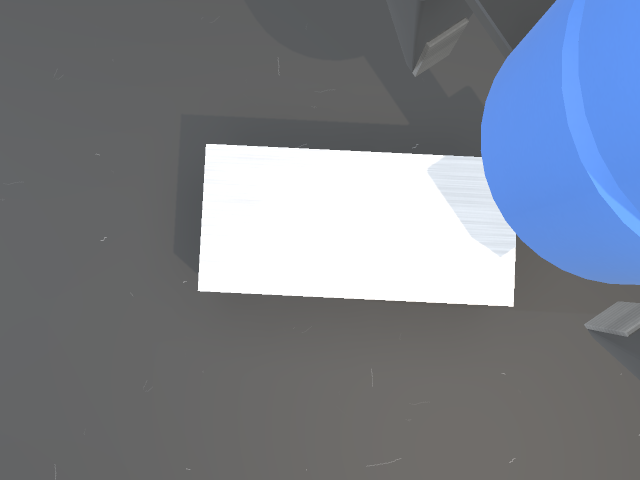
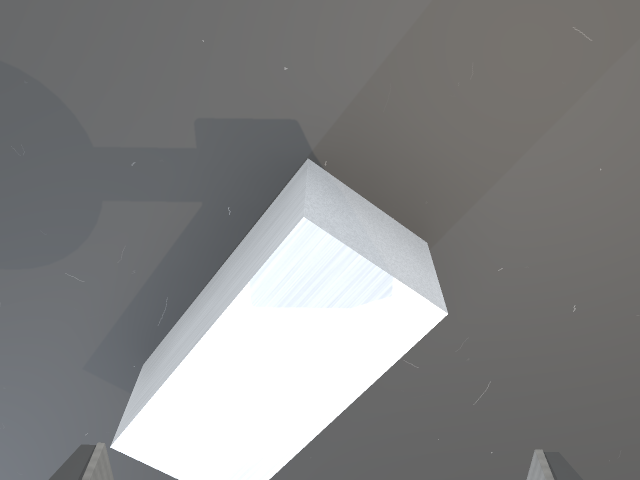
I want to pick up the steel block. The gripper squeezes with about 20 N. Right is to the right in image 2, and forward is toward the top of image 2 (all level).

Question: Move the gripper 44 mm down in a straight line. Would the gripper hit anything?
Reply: No.
